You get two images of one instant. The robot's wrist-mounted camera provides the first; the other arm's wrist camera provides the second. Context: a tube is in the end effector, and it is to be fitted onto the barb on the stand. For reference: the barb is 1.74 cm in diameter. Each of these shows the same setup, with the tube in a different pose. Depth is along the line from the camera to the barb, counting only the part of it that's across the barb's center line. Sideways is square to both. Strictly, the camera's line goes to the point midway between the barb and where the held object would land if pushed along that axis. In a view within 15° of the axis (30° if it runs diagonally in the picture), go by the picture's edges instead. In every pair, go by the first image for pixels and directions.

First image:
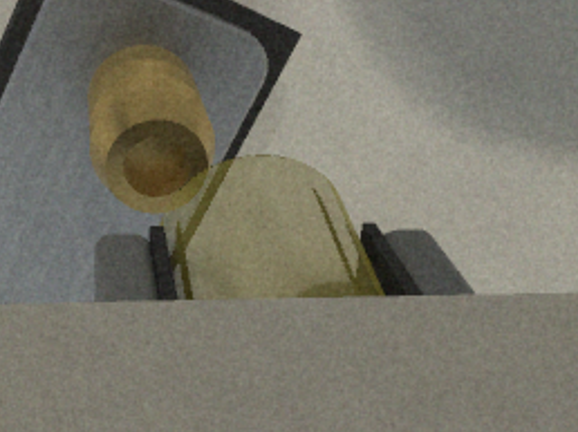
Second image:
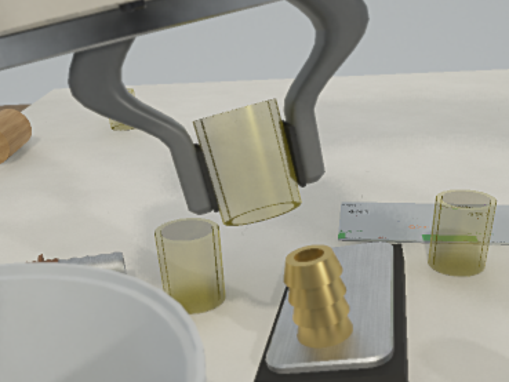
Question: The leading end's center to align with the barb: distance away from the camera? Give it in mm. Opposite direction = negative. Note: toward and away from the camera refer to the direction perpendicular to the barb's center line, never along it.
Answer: -4
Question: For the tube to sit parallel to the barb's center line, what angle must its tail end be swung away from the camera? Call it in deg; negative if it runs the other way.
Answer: -9
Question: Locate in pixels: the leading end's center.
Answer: x=251, y=231
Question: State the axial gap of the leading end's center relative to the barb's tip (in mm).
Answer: 15

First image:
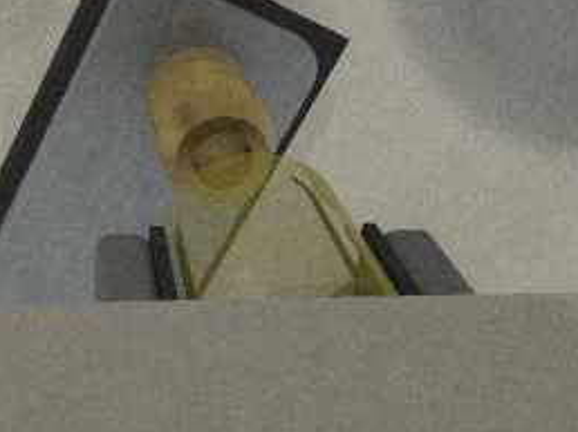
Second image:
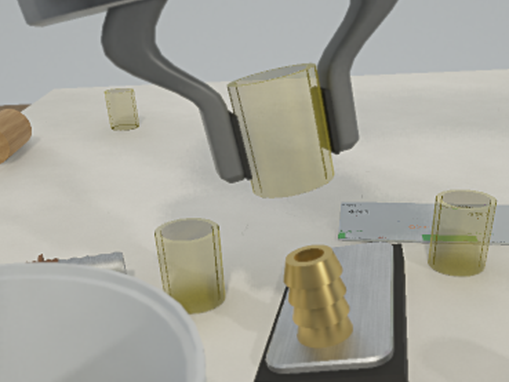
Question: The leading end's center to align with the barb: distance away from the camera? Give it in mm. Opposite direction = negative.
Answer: 0
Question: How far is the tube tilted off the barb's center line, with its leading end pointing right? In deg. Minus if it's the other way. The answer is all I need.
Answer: 0
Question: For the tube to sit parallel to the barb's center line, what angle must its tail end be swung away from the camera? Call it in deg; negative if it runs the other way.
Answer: 0
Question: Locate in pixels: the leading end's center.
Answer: x=251, y=237
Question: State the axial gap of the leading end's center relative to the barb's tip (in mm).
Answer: 21
